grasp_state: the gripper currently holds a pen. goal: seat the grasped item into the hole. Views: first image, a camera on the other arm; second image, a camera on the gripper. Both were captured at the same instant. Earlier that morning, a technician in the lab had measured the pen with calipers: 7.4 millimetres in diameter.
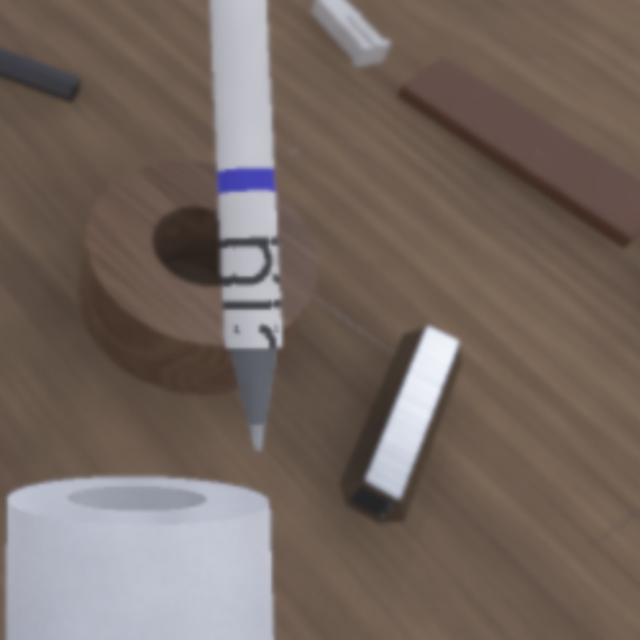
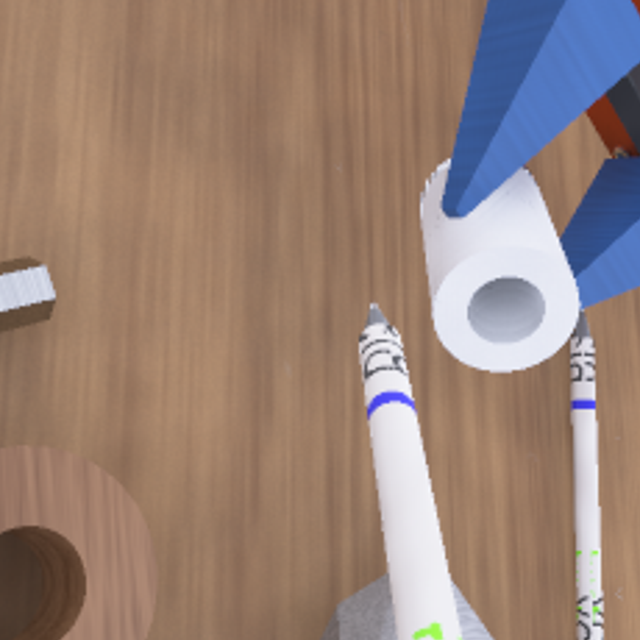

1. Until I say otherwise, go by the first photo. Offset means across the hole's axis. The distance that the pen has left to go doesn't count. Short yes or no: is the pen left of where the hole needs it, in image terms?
No
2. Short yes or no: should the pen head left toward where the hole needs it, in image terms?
Yes
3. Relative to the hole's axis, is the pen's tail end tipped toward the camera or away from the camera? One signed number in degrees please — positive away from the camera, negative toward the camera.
-4
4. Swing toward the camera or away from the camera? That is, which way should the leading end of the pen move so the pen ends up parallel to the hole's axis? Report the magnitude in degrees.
toward, 4°
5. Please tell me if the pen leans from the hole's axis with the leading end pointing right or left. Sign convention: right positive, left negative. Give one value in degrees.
1
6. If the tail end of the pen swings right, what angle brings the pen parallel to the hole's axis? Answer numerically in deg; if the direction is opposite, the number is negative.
1
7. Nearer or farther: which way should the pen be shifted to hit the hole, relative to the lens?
Nearer
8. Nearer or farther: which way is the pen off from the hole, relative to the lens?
Farther
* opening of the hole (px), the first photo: (136, 497)
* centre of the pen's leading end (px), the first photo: (258, 450)
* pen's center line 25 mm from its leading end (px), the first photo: (249, 257)
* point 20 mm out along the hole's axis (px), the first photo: (135, 311)
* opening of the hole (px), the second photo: (506, 311)
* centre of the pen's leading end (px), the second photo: (373, 304)
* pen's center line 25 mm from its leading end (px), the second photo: (385, 379)
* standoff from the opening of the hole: 2.6 mm
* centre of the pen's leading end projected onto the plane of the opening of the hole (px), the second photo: (372, 297)
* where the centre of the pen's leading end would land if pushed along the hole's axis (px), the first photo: (258, 470)
